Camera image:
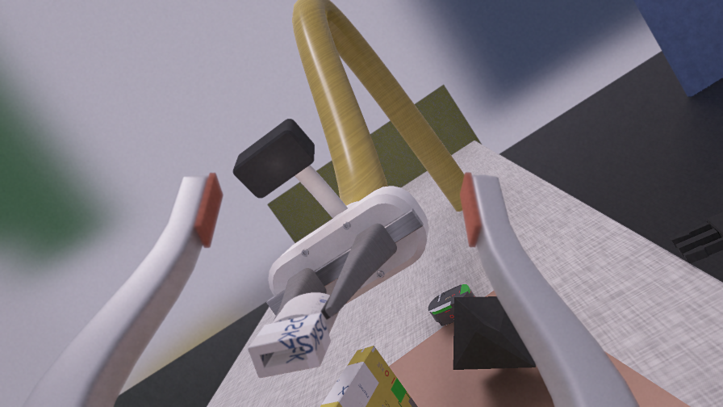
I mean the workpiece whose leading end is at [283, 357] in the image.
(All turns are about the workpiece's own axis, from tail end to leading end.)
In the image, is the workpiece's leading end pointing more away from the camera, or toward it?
toward
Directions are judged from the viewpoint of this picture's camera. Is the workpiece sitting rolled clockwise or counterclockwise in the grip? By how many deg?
18° clockwise
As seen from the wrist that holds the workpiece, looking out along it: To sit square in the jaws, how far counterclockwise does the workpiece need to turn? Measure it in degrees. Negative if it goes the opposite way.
-18
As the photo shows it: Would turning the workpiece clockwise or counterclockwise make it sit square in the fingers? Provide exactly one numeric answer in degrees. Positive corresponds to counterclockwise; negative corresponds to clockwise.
18
